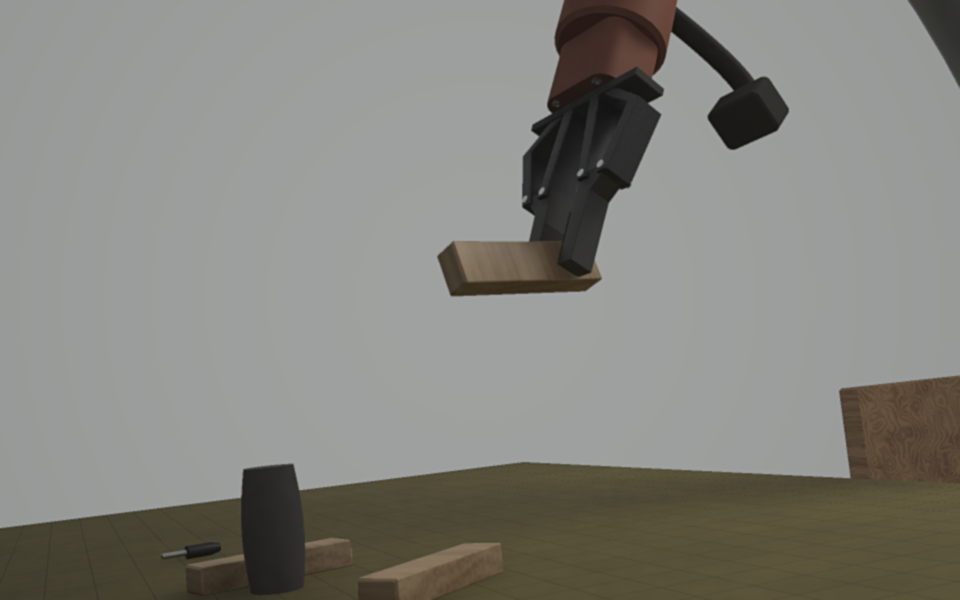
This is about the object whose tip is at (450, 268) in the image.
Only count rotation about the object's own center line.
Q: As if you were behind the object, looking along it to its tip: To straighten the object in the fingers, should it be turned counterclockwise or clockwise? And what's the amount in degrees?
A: Counterclockwise, 14°

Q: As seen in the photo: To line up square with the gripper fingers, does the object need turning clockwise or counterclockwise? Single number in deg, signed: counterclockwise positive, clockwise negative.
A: -14

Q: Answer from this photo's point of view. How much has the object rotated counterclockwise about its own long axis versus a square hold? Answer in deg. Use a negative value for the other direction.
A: 14

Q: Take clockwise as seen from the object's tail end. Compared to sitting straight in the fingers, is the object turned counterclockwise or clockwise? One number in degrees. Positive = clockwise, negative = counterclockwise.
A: 14
